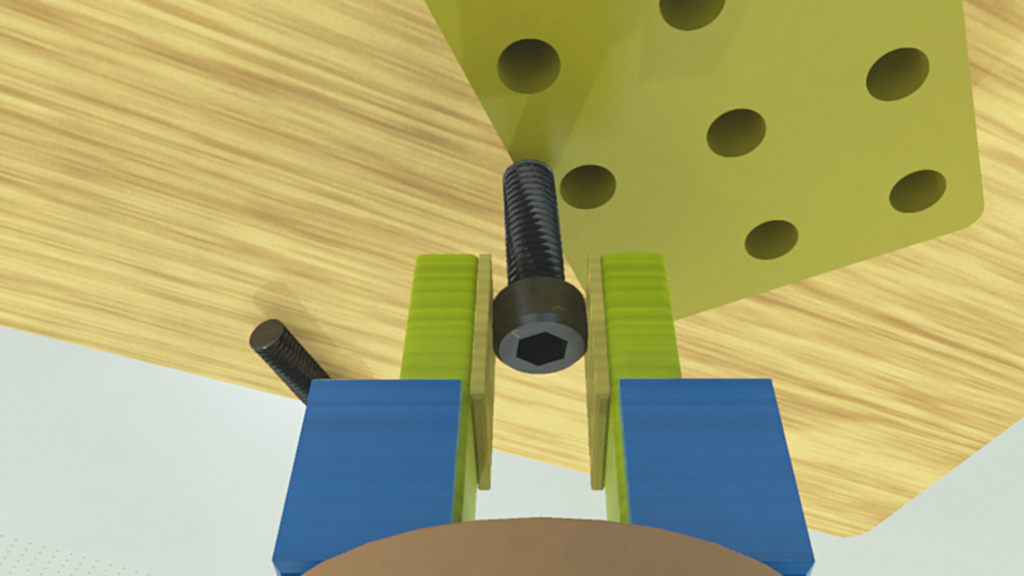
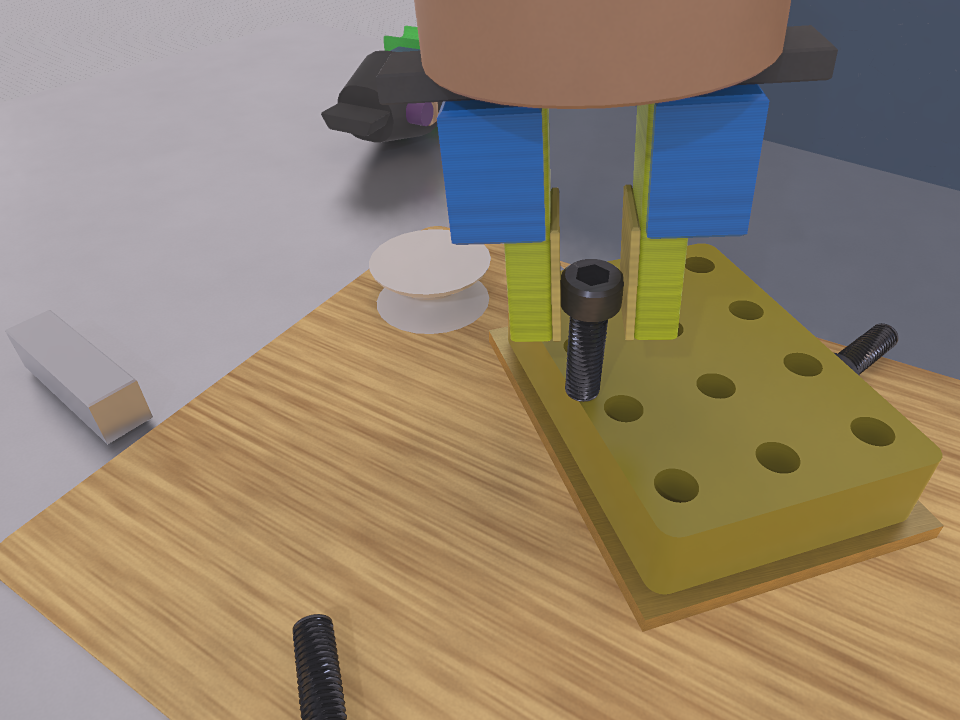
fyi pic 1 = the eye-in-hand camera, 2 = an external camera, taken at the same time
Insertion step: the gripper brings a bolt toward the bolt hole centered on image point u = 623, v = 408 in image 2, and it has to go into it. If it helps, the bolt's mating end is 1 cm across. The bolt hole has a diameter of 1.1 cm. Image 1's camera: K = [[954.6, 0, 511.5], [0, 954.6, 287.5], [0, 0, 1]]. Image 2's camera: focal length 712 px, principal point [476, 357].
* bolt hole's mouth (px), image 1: [588, 187]
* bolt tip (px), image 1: [528, 177]
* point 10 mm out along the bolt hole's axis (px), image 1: [593, 221]
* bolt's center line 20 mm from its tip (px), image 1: [534, 255]
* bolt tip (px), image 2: [582, 390]
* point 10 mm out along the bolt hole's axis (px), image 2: [627, 381]
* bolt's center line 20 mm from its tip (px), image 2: [587, 337]
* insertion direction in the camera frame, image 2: [0.03, 0.77, 0.64]
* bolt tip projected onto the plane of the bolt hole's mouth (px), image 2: [581, 395]
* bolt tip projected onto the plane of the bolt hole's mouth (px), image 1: [527, 170]
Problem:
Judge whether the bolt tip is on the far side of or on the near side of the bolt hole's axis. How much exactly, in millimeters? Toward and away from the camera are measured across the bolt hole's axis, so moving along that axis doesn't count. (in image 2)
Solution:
3.1 mm to the far side
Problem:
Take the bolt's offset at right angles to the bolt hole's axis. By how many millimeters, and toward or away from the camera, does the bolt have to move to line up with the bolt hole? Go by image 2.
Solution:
3.1 mm toward the camera.
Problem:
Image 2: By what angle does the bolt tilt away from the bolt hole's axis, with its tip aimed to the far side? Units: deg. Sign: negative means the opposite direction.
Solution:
+4
